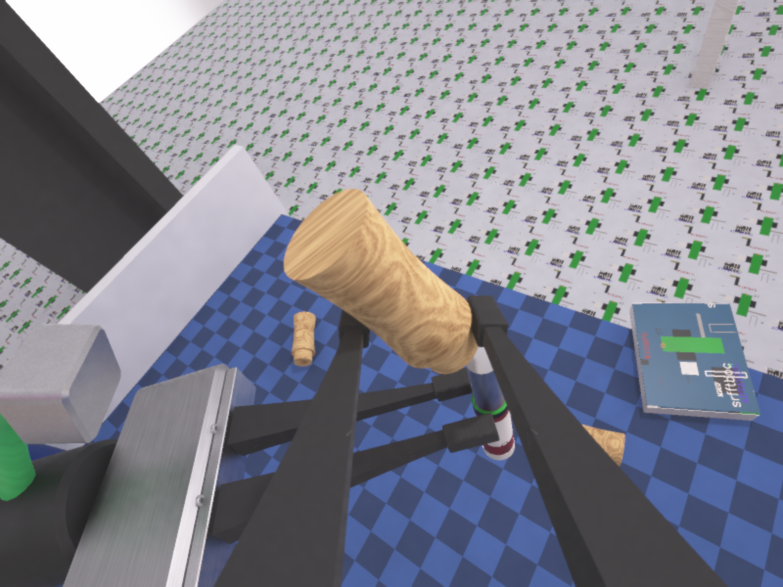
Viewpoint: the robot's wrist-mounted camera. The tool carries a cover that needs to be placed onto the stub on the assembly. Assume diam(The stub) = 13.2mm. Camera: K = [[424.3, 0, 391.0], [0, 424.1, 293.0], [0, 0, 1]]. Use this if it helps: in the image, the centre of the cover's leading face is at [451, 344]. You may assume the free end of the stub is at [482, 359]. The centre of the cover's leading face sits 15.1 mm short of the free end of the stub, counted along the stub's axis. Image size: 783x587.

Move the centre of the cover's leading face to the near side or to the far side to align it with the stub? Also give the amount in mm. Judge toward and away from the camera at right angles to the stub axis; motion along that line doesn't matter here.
Far side, 1.6 mm

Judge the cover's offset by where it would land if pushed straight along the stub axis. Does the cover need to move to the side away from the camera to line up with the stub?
Yes

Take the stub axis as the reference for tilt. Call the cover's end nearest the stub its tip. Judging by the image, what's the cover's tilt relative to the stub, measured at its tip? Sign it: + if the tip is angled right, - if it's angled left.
22°

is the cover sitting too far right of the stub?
no

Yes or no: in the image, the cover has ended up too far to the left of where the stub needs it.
Yes

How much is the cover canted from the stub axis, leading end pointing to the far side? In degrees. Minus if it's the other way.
4
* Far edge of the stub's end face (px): [478, 346]
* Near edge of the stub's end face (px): [485, 373]
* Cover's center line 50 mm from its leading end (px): [365, 269]
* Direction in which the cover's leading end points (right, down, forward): [0.59, 0.52, 0.62]
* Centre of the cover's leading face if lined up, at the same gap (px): [477, 335]
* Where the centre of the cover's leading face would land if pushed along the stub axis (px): [457, 368]
